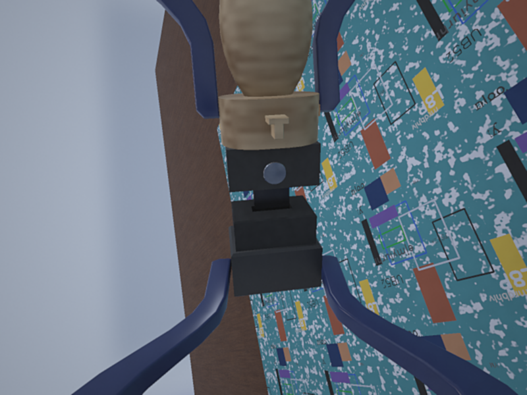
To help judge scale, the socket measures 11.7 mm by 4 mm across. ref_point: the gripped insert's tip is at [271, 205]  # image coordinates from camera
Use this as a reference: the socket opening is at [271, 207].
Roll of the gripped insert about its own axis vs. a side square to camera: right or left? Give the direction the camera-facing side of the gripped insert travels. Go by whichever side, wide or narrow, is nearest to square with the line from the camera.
right
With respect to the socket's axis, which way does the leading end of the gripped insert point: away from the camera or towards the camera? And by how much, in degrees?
0°
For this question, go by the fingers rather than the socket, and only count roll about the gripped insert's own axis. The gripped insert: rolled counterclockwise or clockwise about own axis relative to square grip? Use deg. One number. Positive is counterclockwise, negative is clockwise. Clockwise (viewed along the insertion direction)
0
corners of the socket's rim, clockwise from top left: [251, 206], [289, 202], [292, 208], [252, 211]
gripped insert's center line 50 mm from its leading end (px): [266, 12]
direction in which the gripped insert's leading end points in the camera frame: [0.03, 0.92, 0.38]
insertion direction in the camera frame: [0.03, 0.92, 0.38]
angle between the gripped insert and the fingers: 17°
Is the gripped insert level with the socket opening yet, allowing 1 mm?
yes
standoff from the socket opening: 0 mm
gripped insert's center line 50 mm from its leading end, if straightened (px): [266, 12]
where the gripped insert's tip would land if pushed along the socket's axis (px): [271, 207]
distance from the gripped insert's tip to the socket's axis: 0 mm
